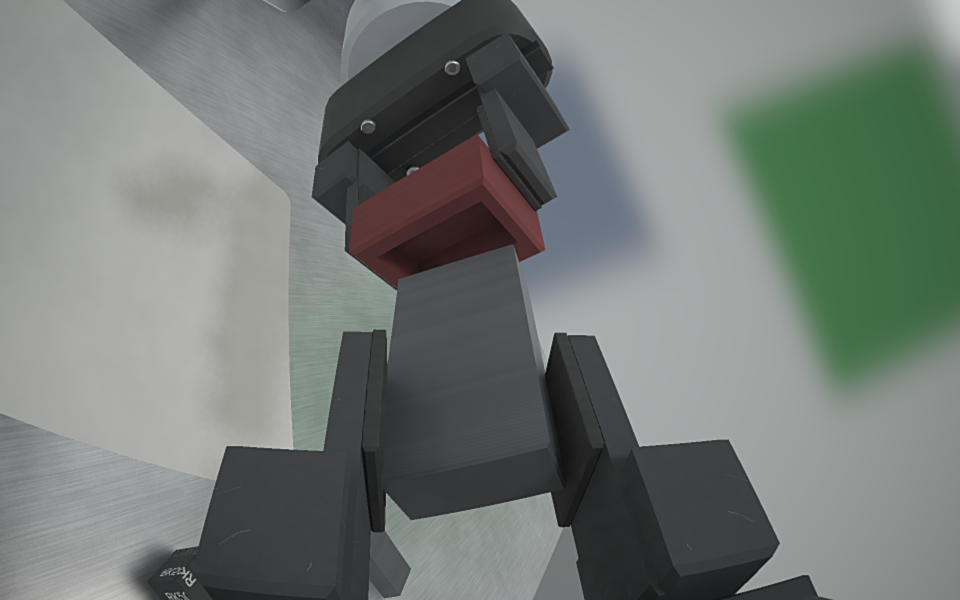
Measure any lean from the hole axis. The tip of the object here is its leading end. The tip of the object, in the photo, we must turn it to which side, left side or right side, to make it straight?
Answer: left

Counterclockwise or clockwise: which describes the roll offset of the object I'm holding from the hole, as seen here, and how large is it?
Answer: Clockwise, 15.3°.

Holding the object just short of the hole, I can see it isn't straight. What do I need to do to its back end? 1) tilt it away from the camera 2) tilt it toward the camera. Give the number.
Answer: 1

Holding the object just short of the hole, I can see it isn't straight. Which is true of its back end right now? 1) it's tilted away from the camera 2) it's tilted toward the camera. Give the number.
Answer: 2

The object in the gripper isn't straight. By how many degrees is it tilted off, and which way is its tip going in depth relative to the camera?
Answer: 16.4°, tip away from the camera

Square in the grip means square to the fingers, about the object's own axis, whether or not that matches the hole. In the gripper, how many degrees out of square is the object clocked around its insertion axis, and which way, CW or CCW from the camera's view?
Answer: 23.6° CCW

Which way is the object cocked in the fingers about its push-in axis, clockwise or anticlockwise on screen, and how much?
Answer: anticlockwise, 23.6°

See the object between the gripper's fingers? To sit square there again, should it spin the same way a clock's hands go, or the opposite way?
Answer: It should spin the same way as a clock's hands, by 23.6°.

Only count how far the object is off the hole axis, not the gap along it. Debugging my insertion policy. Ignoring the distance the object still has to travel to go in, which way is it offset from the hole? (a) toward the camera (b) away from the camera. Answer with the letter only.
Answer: a

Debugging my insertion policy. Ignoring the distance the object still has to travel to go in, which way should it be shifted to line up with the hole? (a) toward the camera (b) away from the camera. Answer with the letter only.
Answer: b

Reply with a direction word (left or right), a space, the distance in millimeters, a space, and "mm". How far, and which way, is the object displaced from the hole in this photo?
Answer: right 4 mm

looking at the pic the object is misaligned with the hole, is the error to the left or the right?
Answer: to the right
